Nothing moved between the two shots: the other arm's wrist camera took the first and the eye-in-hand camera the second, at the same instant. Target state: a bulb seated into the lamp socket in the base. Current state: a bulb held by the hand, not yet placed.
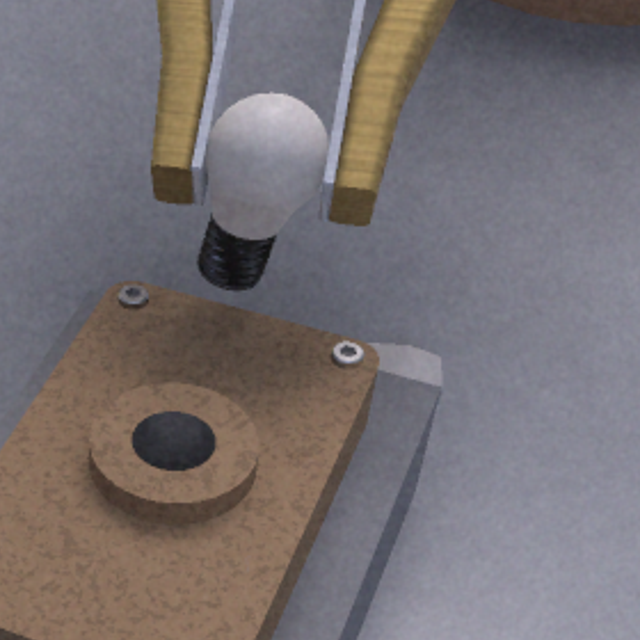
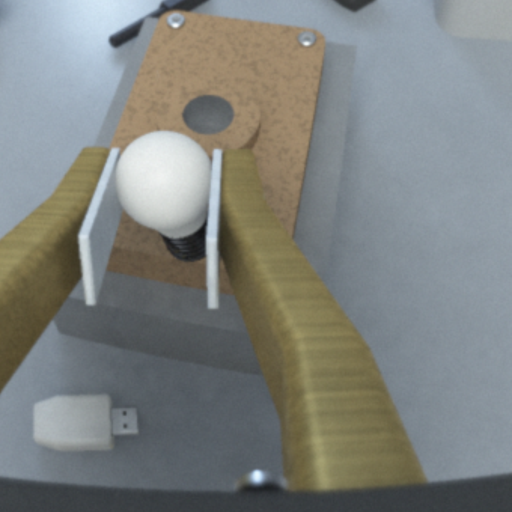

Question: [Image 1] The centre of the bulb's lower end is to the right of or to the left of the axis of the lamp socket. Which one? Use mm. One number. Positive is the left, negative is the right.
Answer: -6.7

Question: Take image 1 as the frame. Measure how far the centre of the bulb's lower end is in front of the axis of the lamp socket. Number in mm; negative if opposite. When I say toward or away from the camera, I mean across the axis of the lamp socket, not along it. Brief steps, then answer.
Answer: Image 1: leading end at [228, 270], lamp socket at [173, 440]
Image 2: leading end at [192, 240], lamp socket at [208, 114]
Let g be the gap along the axis, d the offset away from image 1's camera, and s the offset to the right in image 1
s ≈ 6.7 mm
In image 1 it looks 30.7 mm out along the axis: 0.7 g + 0.71 d - 0.01 s = 30.7
In image 2 it looks -28.4 mm out along the axis: 0.64 g - 0.77 d - 0.03 s = -28.4
Solving: g = 3.7 mm, d = 39.7 mm
=> -39.7

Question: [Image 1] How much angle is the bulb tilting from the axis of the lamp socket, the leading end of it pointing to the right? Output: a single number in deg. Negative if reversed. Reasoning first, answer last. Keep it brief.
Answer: Leading end at [228, 270]
30 mm back along its center line: [275, 129]
If it were straight, that would be at [243, 125]
The difference has a component of 32.9 px to the right
At about 6.29 px/mm, that's 32.9 / 6.29 = 5.2 mm
Its top leans asin(5.2 / 30) = 10° that way, so its leading end points to the left
=> -10
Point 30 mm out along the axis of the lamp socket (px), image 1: [184, 296]
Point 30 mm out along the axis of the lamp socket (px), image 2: [204, 32]
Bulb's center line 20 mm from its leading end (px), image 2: [170, 193]
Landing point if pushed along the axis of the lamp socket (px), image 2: [193, 248]
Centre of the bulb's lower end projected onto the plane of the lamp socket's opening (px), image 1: [227, 286]

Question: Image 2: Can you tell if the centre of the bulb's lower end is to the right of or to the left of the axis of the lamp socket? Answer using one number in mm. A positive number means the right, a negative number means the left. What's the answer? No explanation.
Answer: -6.0
